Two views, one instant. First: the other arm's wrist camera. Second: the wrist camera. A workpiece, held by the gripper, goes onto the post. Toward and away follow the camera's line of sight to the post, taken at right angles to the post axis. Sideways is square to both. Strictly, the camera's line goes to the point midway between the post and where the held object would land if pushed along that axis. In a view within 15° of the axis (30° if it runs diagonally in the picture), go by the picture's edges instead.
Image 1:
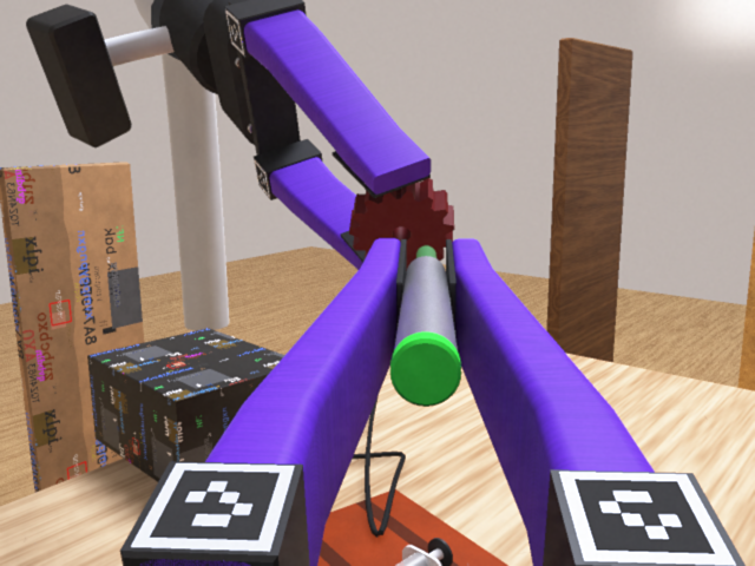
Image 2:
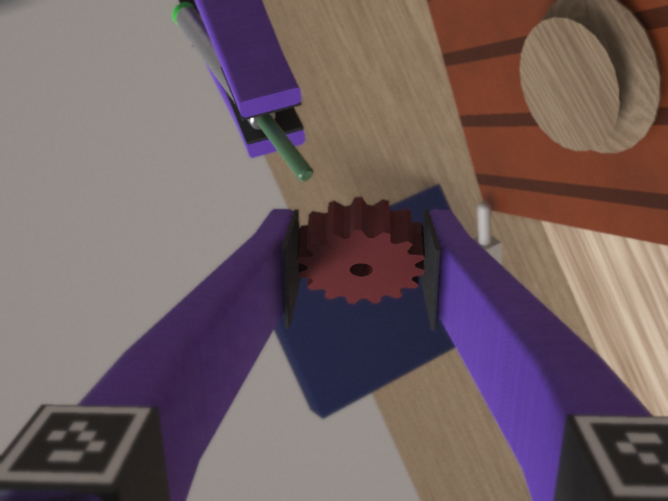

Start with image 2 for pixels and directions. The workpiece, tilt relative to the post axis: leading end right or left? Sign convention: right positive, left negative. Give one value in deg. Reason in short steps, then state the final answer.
Leading end at (361, 237)
10 mm back along its center line: (361, 265)
If it were straight, that would be at (379, 260)
The difference has a component of 16.7 px left
At about 3.4 px/mm, that's 16.7 / 3.4 = 4.9 mm
Its tail end leans asin(4.9 / 10) = 29° that way, so its leading end points right
Answer: 29
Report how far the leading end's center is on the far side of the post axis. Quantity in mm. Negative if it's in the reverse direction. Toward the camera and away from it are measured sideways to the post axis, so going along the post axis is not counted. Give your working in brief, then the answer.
Leading end at (361, 237), post at (307, 176)
Gap along the axis ≈ 38.5 mm
Pushed straight on, it lands at (301, 159)
Its miss has a component of 16.4 px toward the camera
Scale that way ≈ 1.87 px/mm
Offset = 16.4 / 1.87 = 8.8 mm
Answer: -8.8
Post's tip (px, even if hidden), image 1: (426, 255)
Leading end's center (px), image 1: (401, 234)
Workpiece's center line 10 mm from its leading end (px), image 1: (402, 217)
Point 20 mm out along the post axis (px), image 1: (426, 245)
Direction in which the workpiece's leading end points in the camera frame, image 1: [-0.06, 0.68, -0.73]
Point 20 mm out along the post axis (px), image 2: (336, 214)
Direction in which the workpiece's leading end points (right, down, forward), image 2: [0.03, -0.81, 0.59]
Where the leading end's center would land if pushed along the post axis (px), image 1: (397, 250)
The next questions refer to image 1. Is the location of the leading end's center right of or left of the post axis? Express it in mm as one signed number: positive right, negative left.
-8.8
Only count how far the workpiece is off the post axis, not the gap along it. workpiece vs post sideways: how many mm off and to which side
8.8 mm, left
